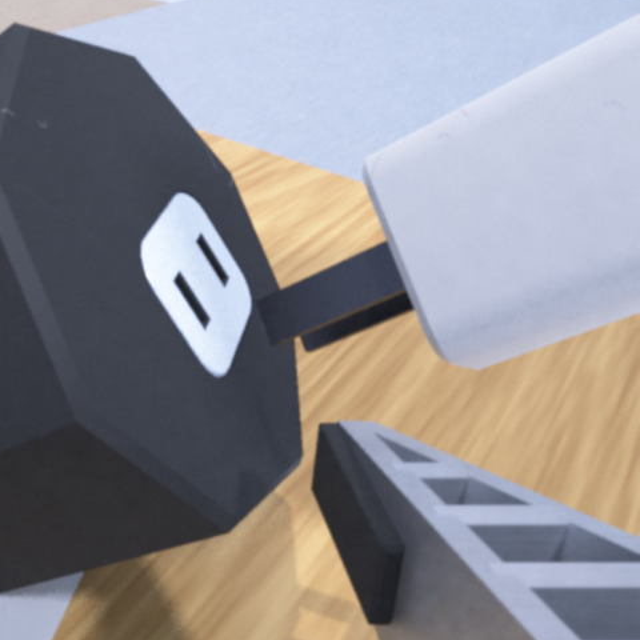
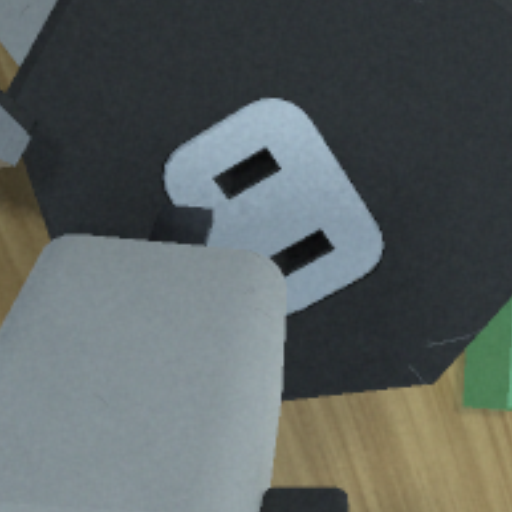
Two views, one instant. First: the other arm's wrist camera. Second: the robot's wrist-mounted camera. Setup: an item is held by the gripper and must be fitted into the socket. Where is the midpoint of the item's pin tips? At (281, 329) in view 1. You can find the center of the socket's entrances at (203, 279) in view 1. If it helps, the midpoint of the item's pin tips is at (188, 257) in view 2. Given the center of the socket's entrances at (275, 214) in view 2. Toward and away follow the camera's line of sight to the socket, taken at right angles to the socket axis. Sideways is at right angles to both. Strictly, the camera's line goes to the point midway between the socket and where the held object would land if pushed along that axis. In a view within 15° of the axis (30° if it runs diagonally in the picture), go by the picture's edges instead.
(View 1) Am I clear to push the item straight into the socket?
No. Turn the item 37 deg counterclockwise, as seen from its back end. Move the item 10.7 mm up in the image and 1.0 mm toward the camera. Then slide it straight in.
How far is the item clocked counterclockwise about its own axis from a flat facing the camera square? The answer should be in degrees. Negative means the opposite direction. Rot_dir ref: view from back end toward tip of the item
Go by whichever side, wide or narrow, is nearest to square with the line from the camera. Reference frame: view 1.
-14
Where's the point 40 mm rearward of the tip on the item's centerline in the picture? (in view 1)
(601, 190)
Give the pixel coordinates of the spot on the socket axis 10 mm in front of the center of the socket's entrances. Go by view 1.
(265, 249)
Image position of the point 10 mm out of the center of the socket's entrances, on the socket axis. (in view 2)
(266, 246)
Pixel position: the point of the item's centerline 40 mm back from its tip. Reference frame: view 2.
(133, 438)
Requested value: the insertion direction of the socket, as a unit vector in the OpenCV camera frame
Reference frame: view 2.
[-0.01, -0.57, 0.82]
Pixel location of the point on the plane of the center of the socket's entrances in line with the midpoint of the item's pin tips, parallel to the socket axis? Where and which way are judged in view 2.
(197, 234)
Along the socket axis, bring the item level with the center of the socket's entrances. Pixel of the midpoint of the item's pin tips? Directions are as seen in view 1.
(236, 347)
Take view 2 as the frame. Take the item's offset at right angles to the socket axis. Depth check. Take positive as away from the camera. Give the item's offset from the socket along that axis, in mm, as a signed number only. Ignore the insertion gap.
+6.4
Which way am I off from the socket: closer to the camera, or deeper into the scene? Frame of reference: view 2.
Deeper into the scene.
